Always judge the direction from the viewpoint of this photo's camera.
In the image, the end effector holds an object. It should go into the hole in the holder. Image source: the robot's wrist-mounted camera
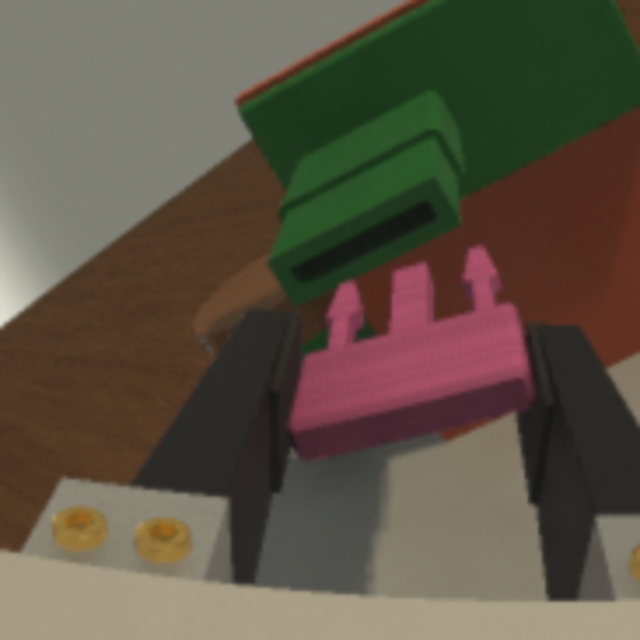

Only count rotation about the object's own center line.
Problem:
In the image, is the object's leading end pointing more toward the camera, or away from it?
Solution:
away

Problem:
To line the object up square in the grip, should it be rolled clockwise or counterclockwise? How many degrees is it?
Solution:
clockwise, 20°

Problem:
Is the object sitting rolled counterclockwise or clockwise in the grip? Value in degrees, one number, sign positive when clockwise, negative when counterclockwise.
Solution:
-20
